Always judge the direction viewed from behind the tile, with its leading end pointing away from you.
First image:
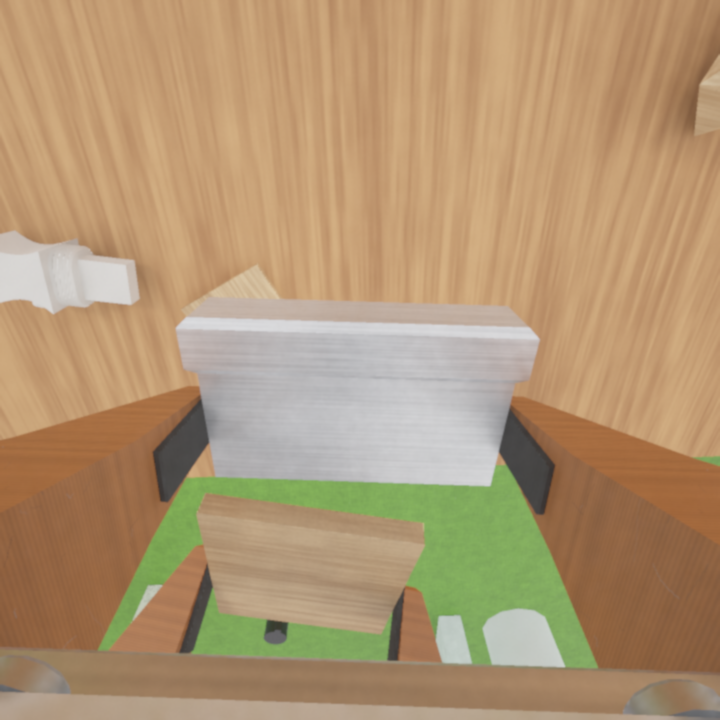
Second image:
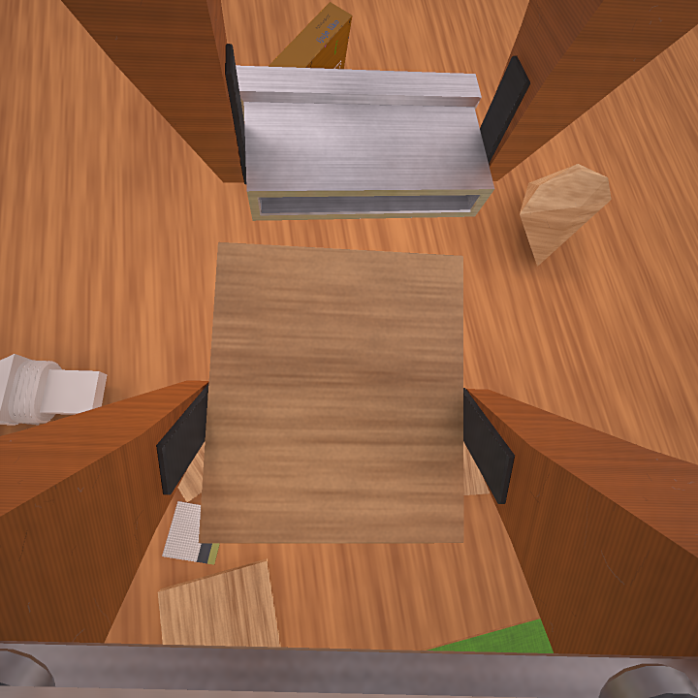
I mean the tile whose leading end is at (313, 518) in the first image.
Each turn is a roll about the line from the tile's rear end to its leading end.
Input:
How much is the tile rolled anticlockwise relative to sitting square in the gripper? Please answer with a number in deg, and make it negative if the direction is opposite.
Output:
-4
